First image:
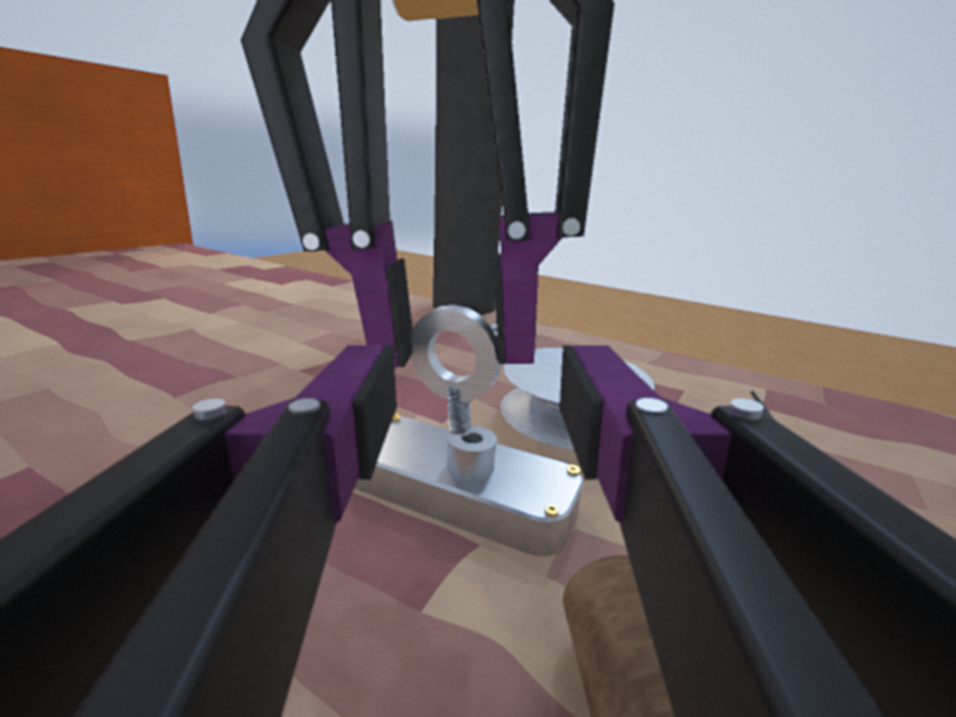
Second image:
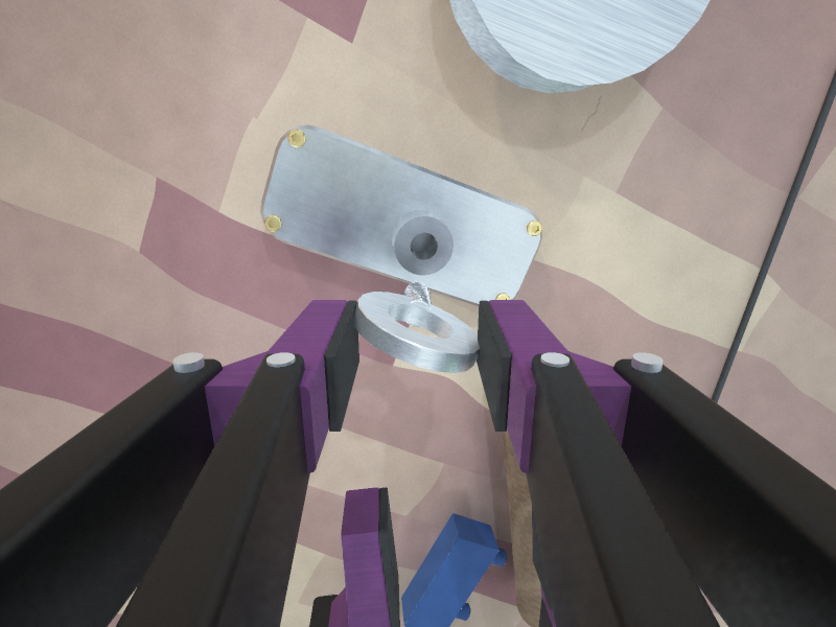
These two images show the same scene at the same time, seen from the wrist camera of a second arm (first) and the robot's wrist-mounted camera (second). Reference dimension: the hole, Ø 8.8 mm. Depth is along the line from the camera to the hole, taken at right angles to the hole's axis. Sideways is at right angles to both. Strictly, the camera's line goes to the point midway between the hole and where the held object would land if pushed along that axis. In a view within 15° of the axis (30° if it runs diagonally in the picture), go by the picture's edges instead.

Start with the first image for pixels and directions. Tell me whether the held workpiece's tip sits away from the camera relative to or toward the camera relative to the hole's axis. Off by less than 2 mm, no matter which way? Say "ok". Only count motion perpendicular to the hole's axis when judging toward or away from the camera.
Toward
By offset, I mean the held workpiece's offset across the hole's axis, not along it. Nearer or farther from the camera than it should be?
nearer
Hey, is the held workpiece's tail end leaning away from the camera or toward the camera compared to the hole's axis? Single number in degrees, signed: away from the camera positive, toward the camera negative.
1
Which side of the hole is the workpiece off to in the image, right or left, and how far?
Left, 4 mm
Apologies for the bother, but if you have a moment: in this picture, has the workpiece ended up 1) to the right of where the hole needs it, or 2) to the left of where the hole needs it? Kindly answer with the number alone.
2
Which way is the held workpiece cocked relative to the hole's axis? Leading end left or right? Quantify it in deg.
6° right
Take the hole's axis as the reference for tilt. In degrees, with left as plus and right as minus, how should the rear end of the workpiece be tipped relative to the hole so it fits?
-6°
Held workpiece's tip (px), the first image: (460, 431)
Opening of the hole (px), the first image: (472, 437)
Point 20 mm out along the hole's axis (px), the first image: (474, 391)
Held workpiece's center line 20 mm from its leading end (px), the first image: (456, 379)
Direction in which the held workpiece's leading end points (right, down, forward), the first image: [0.06, 0.93, 0.36]
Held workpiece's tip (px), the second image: (417, 293)
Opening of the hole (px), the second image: (424, 246)
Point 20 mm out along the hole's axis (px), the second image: (433, 261)
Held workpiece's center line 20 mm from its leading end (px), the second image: (417, 315)
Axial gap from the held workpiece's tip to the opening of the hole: 10 mm
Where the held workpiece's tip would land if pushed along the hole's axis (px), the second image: (413, 284)
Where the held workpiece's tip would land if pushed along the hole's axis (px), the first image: (459, 454)
